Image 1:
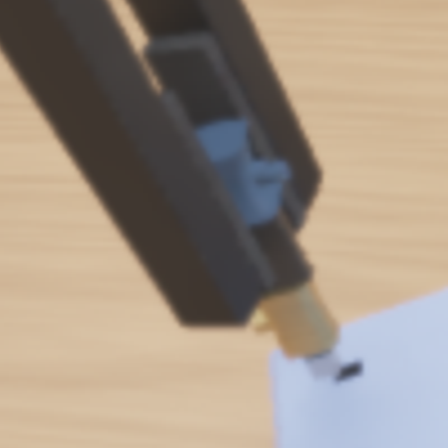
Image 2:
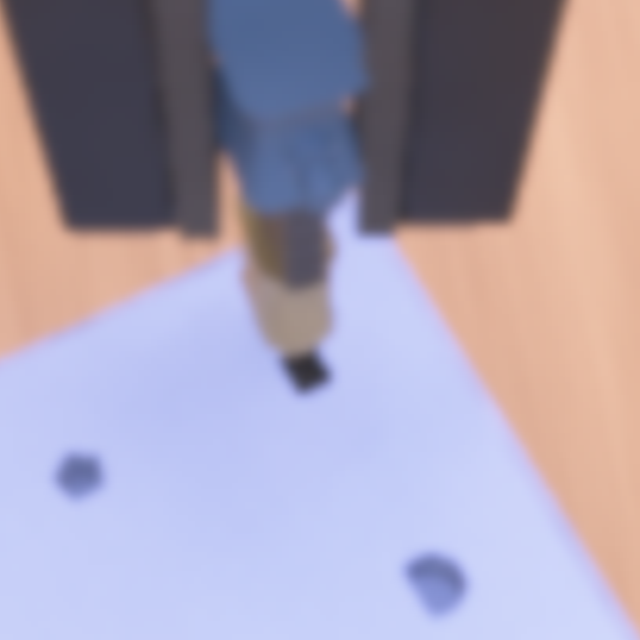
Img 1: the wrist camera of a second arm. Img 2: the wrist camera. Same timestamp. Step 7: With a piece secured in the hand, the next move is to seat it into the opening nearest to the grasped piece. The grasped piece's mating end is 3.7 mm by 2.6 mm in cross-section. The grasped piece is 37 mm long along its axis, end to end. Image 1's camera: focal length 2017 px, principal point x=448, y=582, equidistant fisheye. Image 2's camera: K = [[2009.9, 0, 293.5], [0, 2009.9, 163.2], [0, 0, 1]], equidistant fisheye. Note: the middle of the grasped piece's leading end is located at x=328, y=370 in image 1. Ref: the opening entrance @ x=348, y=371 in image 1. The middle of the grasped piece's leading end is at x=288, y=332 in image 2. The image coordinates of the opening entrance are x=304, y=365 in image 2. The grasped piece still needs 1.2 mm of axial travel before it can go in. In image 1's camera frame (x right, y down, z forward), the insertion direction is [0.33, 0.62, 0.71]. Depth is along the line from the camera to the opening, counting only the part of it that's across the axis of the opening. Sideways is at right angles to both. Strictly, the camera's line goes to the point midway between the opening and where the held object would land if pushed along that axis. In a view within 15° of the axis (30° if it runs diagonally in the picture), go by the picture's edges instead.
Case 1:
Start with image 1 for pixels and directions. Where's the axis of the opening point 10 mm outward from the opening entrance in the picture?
x=318, y=314
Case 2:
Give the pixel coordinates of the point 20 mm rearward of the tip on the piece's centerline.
x=263, y=253
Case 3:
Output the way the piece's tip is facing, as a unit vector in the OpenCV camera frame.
[0.34, 0.62, 0.71]
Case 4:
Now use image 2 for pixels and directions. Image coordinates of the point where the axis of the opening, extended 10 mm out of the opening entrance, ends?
x=303, y=303
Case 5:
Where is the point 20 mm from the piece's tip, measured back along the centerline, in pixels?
x=285, y=187
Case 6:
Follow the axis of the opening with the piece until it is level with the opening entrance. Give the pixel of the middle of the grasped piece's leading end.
x=288, y=339
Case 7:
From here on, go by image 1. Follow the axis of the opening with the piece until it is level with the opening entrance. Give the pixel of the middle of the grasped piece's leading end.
x=331, y=377
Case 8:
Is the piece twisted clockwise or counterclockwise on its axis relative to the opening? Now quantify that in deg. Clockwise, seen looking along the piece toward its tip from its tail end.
Can't tell exactly from this view: somewhere between 17° clockwise and 12° counterclockwise. A closer look or another angle would help.
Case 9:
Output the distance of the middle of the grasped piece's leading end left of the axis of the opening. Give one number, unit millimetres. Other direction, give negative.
2.2
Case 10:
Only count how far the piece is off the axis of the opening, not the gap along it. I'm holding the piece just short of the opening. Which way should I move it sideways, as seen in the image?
Right.
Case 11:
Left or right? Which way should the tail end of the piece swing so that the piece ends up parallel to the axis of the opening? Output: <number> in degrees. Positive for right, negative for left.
1
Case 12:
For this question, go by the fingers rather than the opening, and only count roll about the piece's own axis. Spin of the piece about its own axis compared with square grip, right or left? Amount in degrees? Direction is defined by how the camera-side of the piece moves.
Unclear from this view: somewhere between 5° left and 24° right. A closer look or another angle would help.
